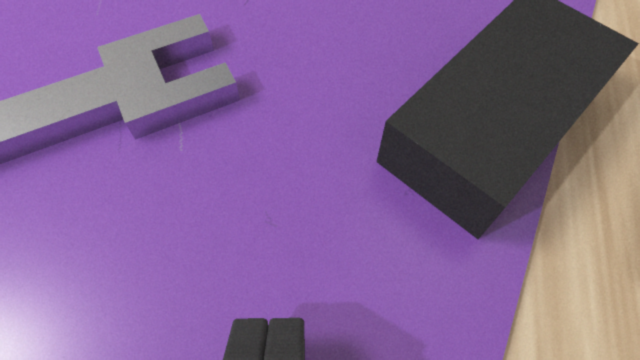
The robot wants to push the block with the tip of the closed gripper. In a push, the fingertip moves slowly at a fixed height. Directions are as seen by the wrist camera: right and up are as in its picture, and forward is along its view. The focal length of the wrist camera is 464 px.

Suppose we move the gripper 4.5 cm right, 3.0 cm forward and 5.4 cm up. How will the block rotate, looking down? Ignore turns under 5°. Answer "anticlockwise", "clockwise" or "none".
clockwise
